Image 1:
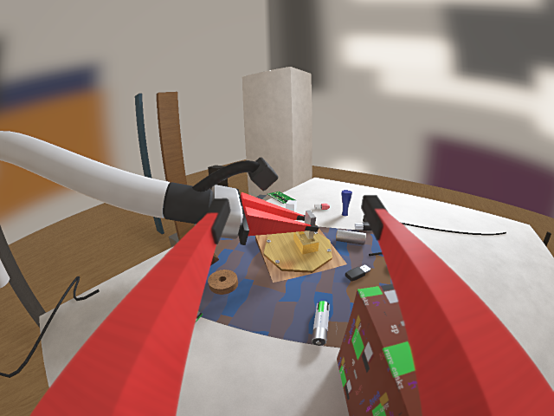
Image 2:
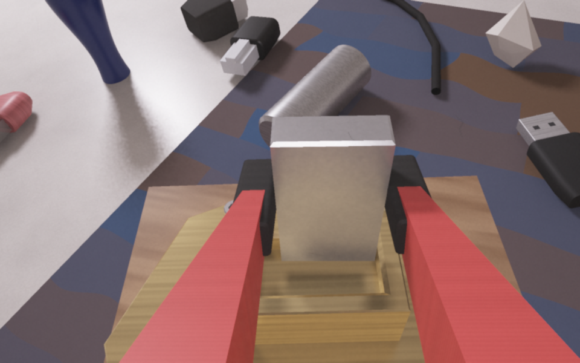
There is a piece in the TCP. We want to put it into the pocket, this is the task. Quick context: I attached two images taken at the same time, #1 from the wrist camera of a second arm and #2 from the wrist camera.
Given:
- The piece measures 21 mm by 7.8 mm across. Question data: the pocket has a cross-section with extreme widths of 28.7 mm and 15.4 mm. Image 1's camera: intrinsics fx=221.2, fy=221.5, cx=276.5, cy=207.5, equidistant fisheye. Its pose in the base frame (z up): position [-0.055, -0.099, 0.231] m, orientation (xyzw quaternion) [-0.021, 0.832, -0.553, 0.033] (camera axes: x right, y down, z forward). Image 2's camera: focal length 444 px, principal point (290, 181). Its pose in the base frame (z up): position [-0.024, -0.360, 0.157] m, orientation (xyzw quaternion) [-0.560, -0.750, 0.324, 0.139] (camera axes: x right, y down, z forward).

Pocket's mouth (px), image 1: (306, 236)
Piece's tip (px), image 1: (308, 235)
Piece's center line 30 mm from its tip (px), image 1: (310, 217)
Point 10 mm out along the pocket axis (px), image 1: (306, 230)
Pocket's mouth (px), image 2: (319, 262)
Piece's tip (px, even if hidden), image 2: (327, 248)
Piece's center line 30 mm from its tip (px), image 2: (330, 155)
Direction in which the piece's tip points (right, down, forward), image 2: [0.04, 0.68, 0.74]
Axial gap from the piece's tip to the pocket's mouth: 0.28 cm
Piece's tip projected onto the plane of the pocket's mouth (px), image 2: (327, 254)
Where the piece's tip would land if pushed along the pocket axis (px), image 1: (307, 236)
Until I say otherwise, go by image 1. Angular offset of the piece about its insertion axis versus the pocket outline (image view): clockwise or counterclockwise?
clockwise
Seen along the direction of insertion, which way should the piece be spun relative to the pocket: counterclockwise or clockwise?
It should be spun counterclockwise.
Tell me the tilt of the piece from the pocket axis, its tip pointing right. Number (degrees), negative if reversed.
-1.9
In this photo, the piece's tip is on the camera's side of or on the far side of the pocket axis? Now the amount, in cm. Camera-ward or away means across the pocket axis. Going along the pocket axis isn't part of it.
Camera's side, 0.09 cm
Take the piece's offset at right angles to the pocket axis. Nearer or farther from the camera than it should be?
nearer
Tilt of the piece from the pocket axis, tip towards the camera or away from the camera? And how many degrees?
Towards, 0.9°
